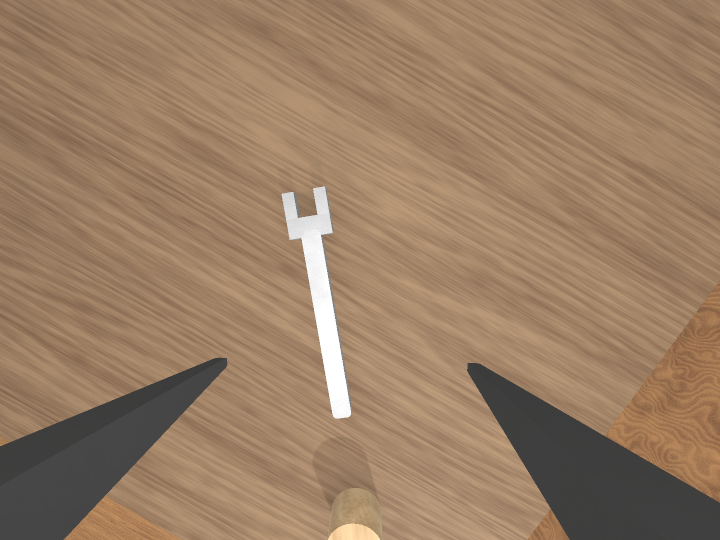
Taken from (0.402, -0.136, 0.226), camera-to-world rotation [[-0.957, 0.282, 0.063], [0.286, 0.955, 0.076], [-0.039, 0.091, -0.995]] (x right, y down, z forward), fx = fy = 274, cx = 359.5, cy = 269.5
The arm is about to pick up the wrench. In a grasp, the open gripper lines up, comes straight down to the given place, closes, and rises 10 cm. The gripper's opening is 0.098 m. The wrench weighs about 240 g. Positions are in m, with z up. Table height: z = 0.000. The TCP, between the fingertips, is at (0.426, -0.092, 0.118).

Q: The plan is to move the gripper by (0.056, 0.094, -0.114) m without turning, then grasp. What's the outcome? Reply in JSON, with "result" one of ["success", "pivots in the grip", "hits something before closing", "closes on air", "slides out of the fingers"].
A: {"result": "closes on air"}
